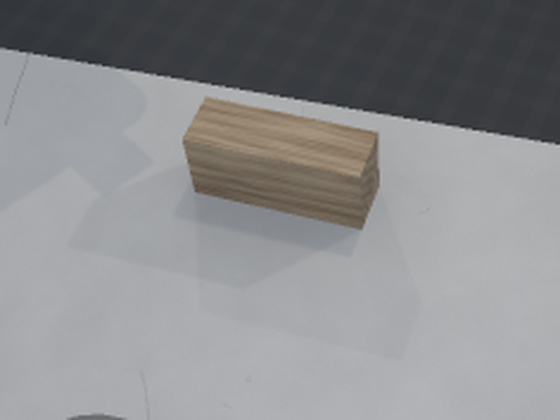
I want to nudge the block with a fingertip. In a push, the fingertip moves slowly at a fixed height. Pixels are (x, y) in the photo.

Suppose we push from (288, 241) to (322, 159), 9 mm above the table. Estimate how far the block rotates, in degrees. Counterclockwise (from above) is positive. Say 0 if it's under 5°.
50
